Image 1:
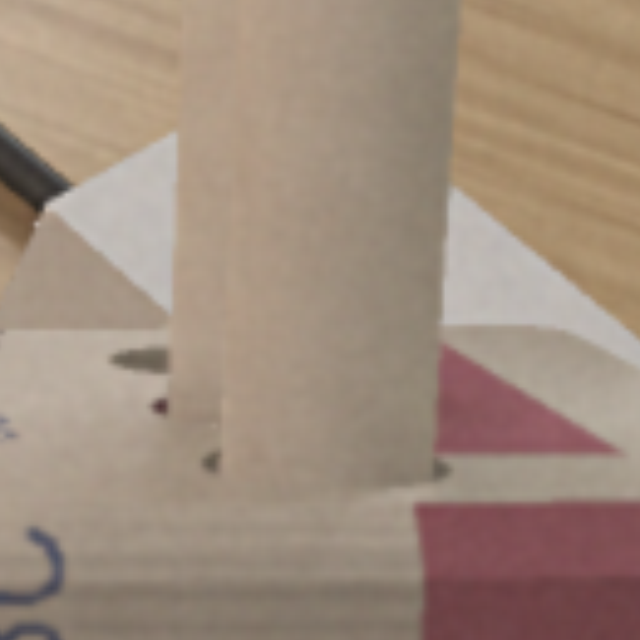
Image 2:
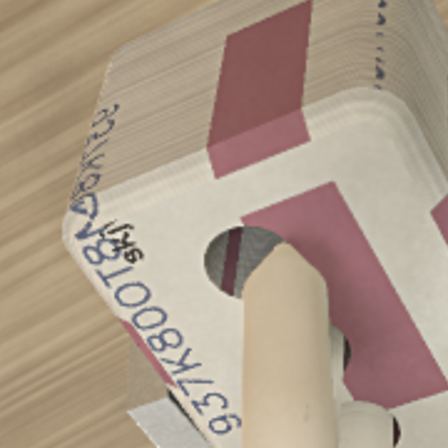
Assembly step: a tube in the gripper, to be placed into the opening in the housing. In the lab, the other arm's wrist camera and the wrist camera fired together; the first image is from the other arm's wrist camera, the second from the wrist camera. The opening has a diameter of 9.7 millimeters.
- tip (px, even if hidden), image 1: (317, 278)
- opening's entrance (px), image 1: (210, 360)
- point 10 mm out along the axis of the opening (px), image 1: (219, 152)
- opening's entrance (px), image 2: (250, 264)
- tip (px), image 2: (284, 251)
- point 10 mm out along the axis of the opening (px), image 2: (242, 325)
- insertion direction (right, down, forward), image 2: [0.08, -0.71, 0.70]
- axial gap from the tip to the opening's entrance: 3.6 mm
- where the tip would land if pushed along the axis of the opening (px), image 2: (286, 230)
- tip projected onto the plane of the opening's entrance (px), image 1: (313, 352)
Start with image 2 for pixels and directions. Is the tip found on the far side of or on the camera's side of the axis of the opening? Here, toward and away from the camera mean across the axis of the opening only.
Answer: camera's side
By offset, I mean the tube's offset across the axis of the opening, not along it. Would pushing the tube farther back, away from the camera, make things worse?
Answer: No
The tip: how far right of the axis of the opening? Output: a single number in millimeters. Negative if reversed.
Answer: 3.3
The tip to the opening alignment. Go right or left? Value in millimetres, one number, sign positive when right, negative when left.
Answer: -3.3
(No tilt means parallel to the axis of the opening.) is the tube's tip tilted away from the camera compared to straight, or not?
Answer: yes
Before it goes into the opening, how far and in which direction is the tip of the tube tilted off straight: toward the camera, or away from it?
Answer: 3.1° away from the camera
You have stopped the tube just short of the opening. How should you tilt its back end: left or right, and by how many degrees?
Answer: Left, 4.3°
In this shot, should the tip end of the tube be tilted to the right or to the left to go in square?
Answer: It should be tilted to the right.
